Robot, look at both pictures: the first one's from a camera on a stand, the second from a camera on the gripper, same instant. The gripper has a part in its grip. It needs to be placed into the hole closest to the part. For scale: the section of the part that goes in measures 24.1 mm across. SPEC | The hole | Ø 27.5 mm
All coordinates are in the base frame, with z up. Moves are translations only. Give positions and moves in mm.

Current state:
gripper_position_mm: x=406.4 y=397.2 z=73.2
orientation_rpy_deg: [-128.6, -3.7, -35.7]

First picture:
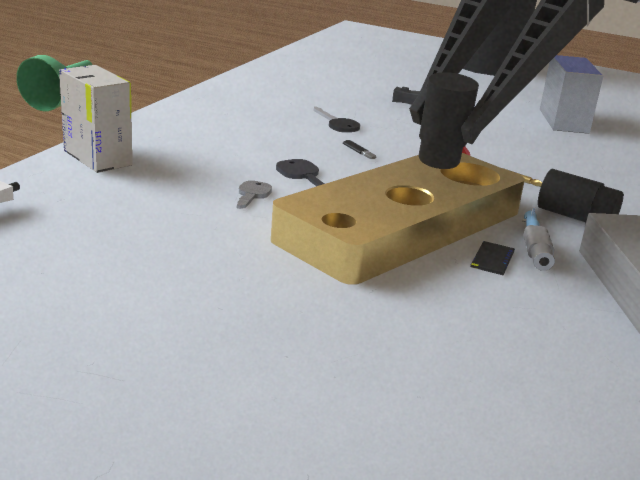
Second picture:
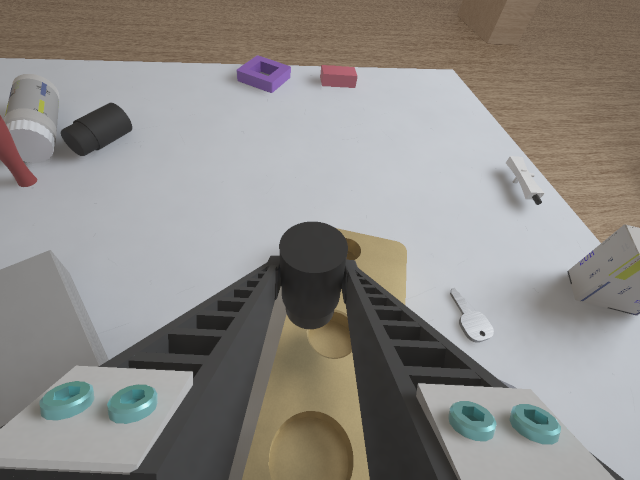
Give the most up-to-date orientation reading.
[-128.6, -3.7, -35.7]
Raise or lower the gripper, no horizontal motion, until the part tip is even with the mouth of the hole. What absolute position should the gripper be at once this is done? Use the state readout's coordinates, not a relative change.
x=406.4 y=397.2 z=46.1
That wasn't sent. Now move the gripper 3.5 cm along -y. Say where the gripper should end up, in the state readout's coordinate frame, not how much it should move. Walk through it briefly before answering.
Now at x=406.4 y=397.2 z=73.2
Move by x=0.0 y=-35.0 z=0.0
x: 406.4 + 0.0 = 406.4
y: 397.2 - 35.0 = 362.2
z: 73.2 + 0.0 = 73.2
Answer: x=406.4 y=362.2 z=73.2
